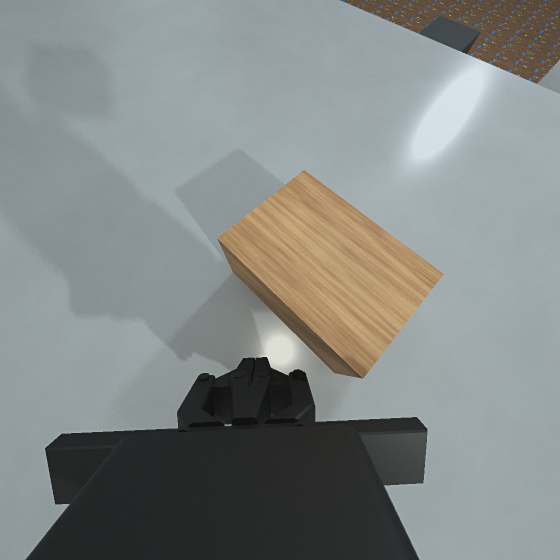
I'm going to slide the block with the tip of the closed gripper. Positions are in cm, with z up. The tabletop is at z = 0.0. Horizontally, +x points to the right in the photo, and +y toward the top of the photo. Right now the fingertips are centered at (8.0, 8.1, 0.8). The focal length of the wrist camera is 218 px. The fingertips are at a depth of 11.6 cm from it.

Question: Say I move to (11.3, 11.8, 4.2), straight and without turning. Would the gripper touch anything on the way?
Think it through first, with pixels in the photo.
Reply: Path of the gripper's tip: (255, 372) to (327, 285)
Height above the table: 0.8 cm to 4.2 cm
After 1.6 cm, a finger hits the block at (328, 348).
Answer: Yes
